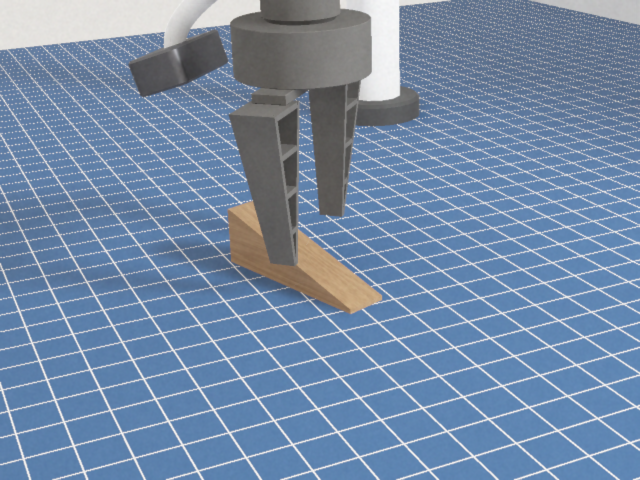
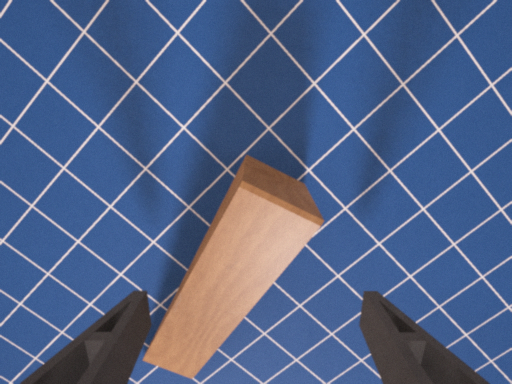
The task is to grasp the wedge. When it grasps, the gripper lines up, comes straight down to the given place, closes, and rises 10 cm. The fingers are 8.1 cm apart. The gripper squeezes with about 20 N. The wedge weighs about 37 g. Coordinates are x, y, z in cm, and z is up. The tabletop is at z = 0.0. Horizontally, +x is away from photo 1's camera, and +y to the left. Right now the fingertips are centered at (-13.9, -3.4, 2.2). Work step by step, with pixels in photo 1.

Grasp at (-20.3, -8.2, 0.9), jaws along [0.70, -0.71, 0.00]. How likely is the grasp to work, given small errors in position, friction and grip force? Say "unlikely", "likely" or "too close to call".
Open fingertips: (342, 319) and (434, 274)
Their height above the table: 0.9 cm
Way in: clear.
Between the pads: nothing. They close 2.6 cm to the side of it.
Answer: unlikely
